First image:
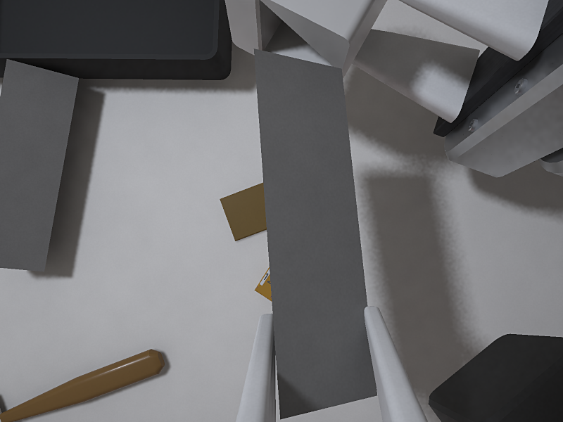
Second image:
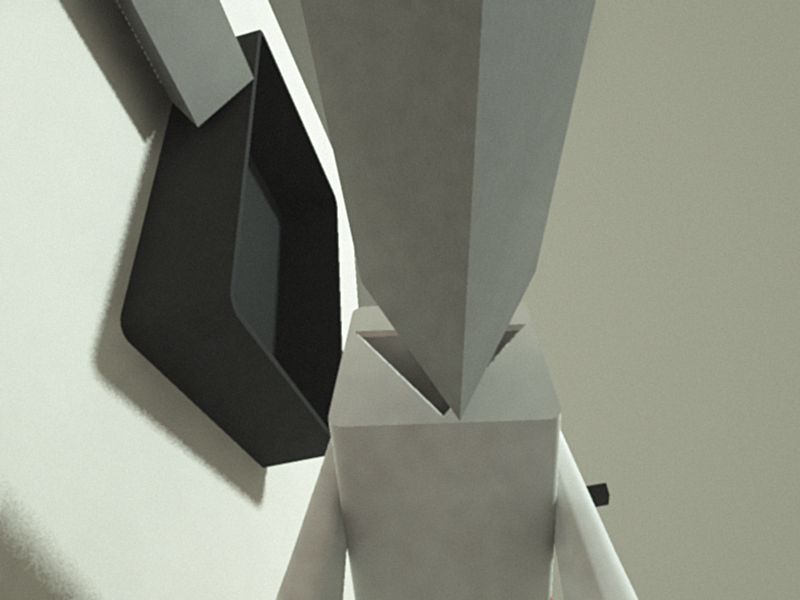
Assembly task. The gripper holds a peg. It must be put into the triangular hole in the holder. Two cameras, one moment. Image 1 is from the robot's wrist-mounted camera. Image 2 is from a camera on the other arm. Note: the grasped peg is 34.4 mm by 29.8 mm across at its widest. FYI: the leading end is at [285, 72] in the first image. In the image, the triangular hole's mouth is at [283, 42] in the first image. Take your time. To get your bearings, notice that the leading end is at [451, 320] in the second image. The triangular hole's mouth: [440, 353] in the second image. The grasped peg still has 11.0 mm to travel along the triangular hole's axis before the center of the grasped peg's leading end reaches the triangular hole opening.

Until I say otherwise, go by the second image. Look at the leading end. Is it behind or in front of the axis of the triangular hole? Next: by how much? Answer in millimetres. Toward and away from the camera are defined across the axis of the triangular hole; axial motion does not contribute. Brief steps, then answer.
The second image: leading end at [451, 320], triangular hole at [440, 353]
The first image: leading end at [285, 72], triangular hole at [283, 42]
Let g be the gap along the axis, d the offset away from the second image's camera, and s the offset to the right in the second image
s ≈ 2.4 mm
In the second image it looks 6.0 mm out along the axis: 0.86 g + 0.51 d - 0.01 s = 6.0
In the first image it looks 5.8 mm across the axis (right is positive): -0.97 d - 0.25 s = 5.8
Solving: g = 10.9 mm, d = -6.6 mm
So: 6.6 mm in front

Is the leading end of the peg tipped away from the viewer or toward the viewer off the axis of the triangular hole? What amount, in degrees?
33° away

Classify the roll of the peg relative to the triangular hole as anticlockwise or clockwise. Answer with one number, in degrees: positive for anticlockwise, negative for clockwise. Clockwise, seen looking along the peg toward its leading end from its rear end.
1

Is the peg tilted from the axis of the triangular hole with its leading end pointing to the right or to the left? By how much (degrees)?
1° left

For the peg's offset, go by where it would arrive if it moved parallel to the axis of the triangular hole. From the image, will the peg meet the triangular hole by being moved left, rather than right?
Yes

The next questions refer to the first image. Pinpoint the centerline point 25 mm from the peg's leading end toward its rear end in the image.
[291, 140]

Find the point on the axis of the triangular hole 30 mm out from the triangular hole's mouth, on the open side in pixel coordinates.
[242, 111]

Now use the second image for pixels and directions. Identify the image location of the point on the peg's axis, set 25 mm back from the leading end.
[452, 241]

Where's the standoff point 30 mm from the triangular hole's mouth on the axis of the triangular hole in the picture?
[433, 213]

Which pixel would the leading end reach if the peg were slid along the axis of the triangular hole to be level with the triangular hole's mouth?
[453, 370]

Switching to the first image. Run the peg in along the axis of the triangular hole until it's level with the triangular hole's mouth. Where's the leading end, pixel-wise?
[300, 47]

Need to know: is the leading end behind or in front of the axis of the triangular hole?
In front

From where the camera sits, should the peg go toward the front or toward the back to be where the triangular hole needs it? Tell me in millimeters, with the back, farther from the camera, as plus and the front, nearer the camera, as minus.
+3.9 mm

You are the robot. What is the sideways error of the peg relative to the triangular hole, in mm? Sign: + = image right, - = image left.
+5.9 mm

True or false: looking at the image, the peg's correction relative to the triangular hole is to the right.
False
